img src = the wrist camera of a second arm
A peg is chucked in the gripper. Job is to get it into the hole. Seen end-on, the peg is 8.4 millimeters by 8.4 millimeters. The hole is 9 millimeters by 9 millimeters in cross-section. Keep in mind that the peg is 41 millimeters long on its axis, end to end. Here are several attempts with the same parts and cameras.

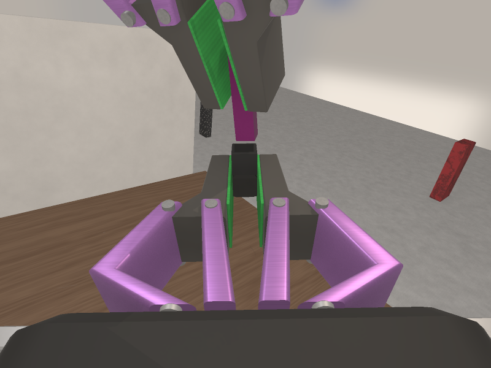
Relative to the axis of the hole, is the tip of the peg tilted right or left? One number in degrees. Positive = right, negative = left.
3.5

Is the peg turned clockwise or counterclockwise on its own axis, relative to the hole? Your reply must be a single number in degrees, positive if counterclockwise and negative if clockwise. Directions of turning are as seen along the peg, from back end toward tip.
-12.2

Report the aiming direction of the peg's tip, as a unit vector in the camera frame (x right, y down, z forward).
[0.08, 0.86, 0.51]

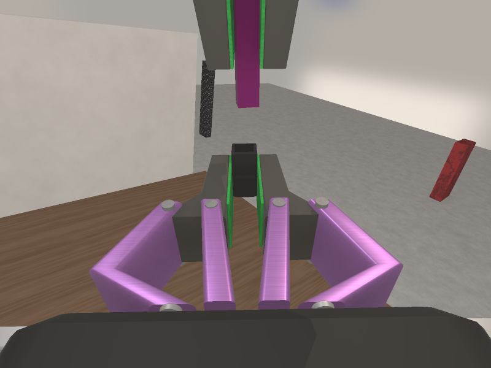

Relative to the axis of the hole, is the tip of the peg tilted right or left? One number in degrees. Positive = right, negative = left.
0.0

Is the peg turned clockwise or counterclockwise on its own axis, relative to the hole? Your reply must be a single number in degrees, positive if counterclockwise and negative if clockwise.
7.6

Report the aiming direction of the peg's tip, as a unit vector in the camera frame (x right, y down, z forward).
[0.01, 0.86, 0.51]

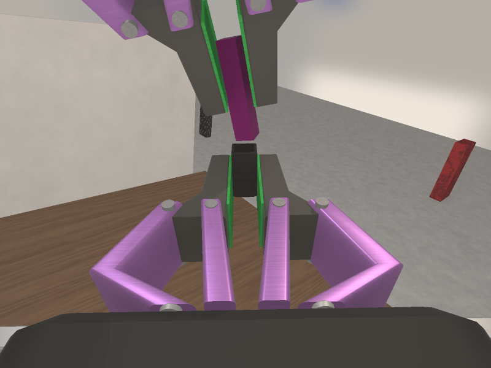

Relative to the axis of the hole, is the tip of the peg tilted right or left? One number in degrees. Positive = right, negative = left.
9.6

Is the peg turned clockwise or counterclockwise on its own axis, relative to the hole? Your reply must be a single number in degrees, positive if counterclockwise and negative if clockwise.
-20.4

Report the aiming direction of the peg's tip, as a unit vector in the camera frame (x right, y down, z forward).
[0.18, 0.85, 0.50]

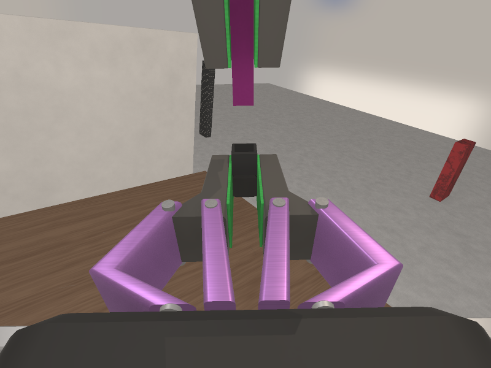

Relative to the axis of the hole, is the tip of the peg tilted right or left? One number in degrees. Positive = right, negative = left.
0.0

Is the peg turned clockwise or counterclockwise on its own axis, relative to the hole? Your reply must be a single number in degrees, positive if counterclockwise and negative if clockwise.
0.0

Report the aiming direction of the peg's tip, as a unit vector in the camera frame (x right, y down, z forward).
[0.01, 0.86, 0.51]

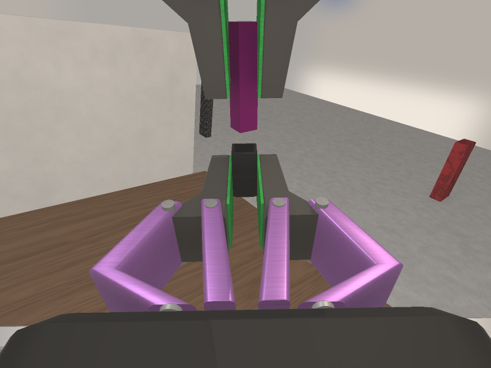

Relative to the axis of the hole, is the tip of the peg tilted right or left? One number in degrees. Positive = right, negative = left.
-0.5

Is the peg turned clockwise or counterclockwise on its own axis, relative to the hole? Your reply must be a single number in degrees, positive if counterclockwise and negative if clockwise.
30.1

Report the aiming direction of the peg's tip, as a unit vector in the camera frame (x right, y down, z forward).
[0.00, 0.86, 0.51]

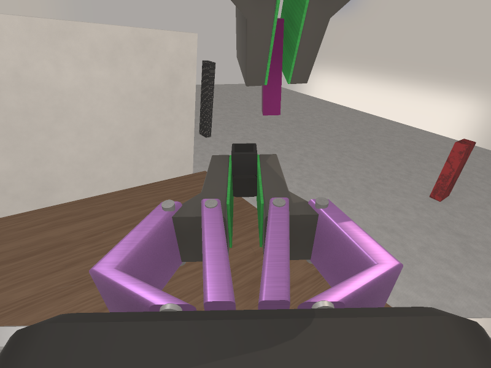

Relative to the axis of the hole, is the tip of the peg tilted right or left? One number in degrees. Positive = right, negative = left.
0.5

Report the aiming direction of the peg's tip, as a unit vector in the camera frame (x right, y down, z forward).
[0.02, 0.86, 0.51]

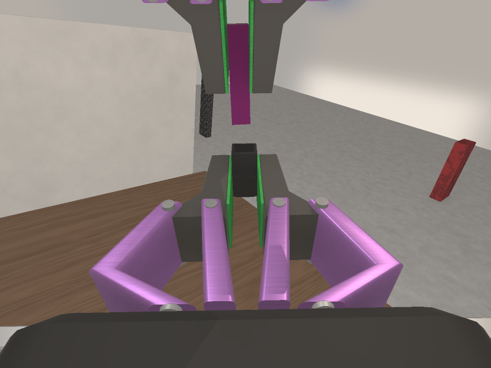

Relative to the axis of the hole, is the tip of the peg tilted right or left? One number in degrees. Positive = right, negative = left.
0.6

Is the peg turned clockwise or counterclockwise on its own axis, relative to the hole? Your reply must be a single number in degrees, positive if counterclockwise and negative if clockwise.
3.4

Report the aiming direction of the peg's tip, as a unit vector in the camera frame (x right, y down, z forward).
[0.02, 0.85, 0.53]

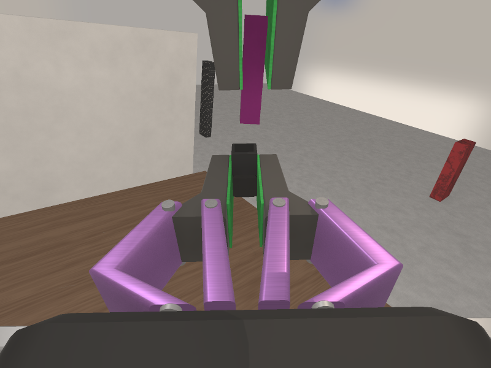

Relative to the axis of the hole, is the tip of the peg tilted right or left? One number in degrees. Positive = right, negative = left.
-4.0

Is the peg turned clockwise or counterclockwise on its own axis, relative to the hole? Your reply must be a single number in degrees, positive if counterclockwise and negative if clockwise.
0.9

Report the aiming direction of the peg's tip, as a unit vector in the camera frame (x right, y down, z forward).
[-0.06, 0.86, 0.50]
